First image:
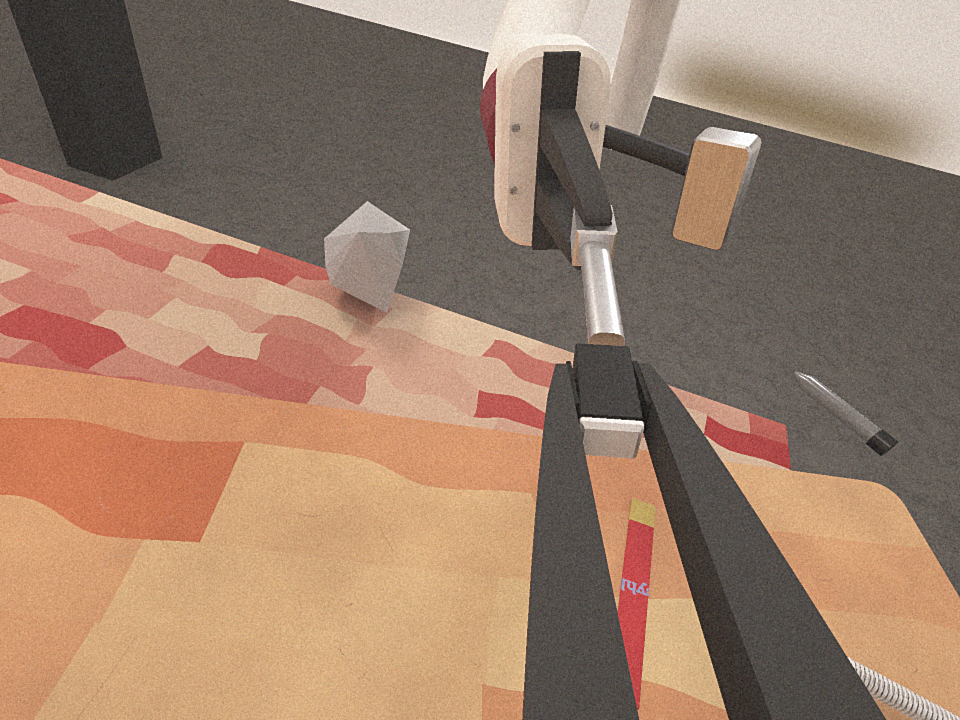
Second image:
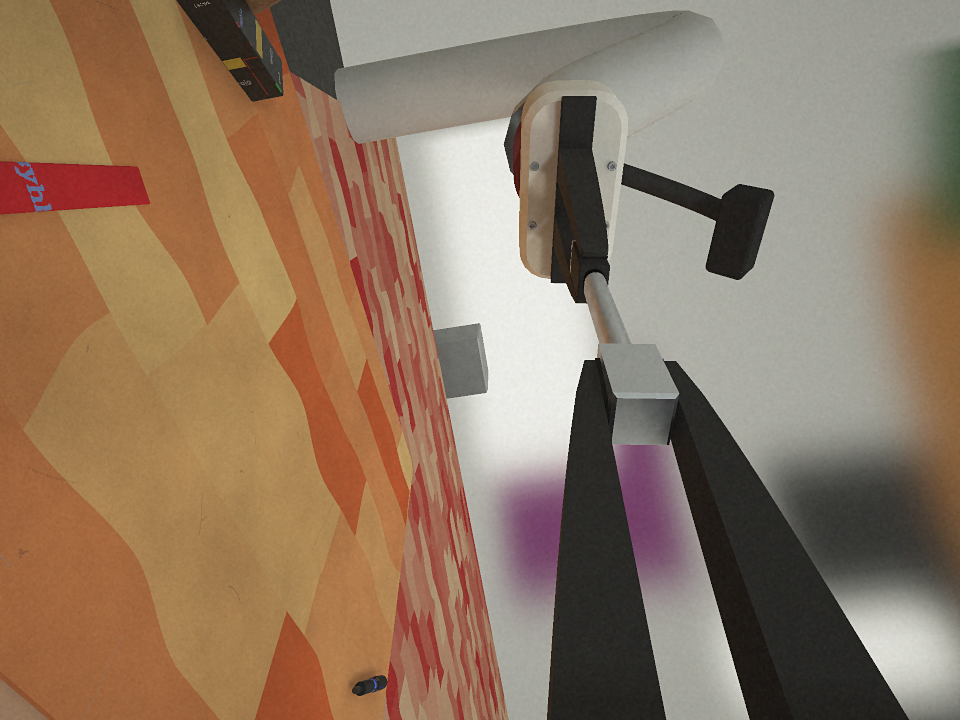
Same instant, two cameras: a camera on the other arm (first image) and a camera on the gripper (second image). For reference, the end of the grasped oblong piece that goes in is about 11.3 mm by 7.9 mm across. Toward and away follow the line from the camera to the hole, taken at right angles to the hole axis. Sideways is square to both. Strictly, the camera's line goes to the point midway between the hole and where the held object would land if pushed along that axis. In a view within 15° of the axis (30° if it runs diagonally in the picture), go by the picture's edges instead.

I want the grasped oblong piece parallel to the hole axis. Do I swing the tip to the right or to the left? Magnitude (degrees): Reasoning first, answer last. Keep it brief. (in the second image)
Tip at (594, 286)
50 mm back along its center line: (616, 347)
If it were straight, that would be at (616, 347)
The difference has a component of 0.3 px to the right
At about 3.34 px/mm, that's 0.3 / 3.34 = 0.1 mm
Its rear end leans asin(0.1 / 50) = 0° that way
Answer: 0 degrees
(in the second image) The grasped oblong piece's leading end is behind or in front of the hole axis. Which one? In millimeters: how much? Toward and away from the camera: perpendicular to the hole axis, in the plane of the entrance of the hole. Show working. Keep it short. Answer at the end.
The second image: tip at (594, 286), hole at (593, 283)
The first image: tip at (606, 342), hole at (599, 360)
Let g be the gap along the axis, d the offset away from the second image's camera, and s the offset to the right in the second image
s ≈ 0.0 mm
In the second image it looks 1.2 mm out along the axis: 0.4 g + 0.92 d = 1.2
In the first image it looks 5.1 mm out along the axis: 0.63 g + 0.44 d + 0.64 s = 5.1
Solving: g = 10.3 mm, d = -3.2 mm
Answer: in front, 3.2 mm
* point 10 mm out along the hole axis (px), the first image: (597, 340)
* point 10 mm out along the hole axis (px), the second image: (596, 292)
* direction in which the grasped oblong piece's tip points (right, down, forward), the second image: [0.04, -0.49, 0.87]
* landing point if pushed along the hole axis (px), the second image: (591, 276)
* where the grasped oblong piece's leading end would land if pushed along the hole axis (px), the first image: (609, 364)
